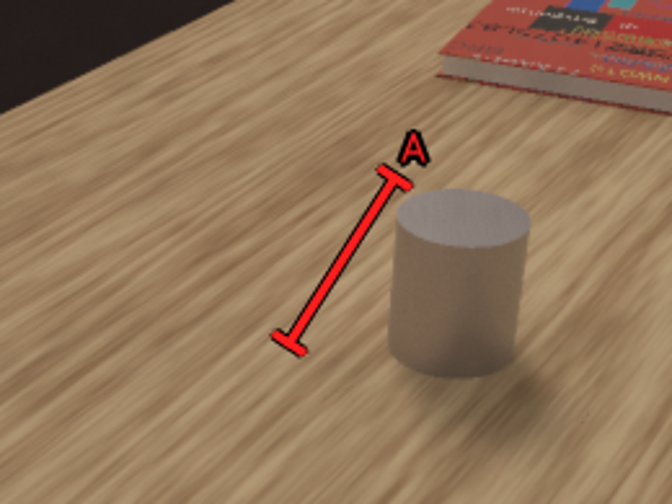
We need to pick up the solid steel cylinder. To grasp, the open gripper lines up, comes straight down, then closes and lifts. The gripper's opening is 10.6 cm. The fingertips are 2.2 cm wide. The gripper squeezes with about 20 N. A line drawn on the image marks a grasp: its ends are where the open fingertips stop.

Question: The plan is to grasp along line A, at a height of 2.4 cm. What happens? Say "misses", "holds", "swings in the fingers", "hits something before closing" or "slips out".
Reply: misses
